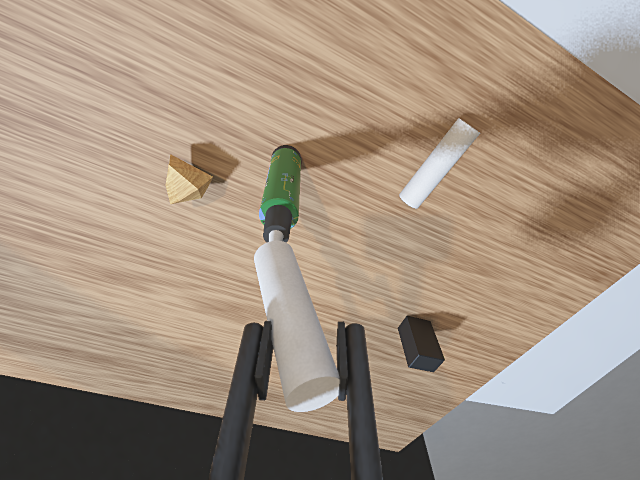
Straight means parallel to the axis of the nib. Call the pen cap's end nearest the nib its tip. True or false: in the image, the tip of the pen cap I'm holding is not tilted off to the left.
False

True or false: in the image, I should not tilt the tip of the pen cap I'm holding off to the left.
True
